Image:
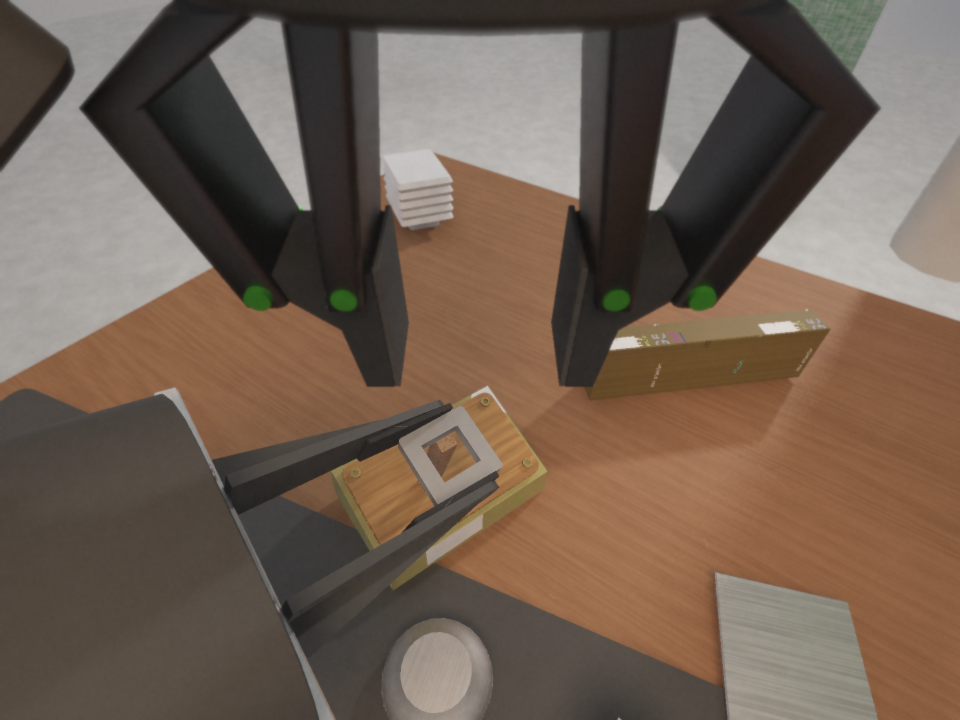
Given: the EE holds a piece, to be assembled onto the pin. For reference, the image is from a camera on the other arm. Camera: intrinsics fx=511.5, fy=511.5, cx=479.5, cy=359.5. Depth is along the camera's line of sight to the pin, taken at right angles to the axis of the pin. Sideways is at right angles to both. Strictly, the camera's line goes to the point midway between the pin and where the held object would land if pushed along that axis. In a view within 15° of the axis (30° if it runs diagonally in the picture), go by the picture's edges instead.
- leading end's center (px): (448, 458)
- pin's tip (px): (445, 440)
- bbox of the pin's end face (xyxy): [432, 428, 457, 452]
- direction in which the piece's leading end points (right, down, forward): [-0.20, 0.49, 0.85]
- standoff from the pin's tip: 0.0013 m
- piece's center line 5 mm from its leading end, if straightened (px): (451, 453)
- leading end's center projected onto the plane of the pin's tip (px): (448, 459)

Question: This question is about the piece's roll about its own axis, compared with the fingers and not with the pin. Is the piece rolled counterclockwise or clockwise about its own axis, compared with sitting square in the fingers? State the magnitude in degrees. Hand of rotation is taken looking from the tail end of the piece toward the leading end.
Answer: 0.0°

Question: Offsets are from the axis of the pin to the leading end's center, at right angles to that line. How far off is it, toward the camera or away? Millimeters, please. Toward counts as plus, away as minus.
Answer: +6.0 mm

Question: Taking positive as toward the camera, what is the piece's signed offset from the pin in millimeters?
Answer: +6.0 mm

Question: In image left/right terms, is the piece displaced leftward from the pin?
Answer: No

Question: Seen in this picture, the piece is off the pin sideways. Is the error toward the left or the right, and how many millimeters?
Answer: Toward the right, 3.7 mm
